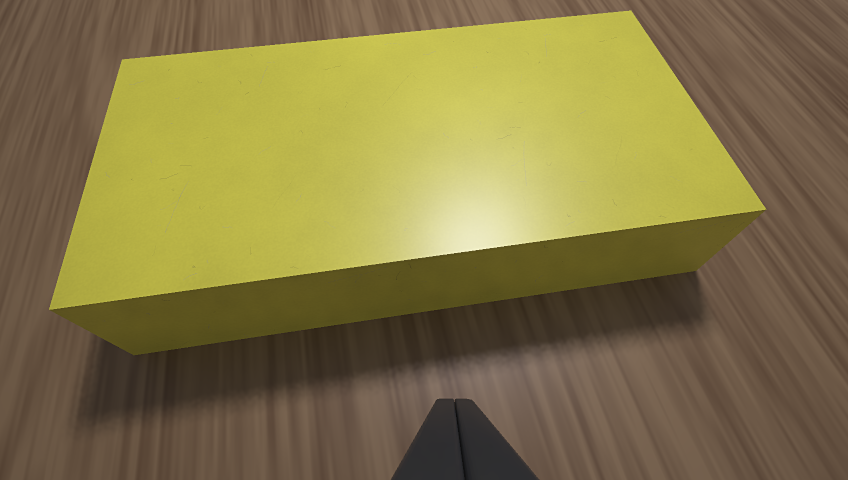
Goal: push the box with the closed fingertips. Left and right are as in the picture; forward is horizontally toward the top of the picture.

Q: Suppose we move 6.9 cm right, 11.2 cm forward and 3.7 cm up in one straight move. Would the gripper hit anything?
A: Yes.

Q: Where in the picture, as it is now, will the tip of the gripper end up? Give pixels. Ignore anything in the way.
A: (625, 88)

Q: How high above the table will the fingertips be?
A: 4.1 cm

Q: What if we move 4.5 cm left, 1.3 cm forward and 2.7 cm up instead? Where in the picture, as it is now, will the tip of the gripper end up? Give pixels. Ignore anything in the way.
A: (306, 341)

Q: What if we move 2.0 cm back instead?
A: (456, 472)

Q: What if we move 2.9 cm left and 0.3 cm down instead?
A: (369, 405)

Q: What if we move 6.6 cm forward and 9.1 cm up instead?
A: (467, 35)
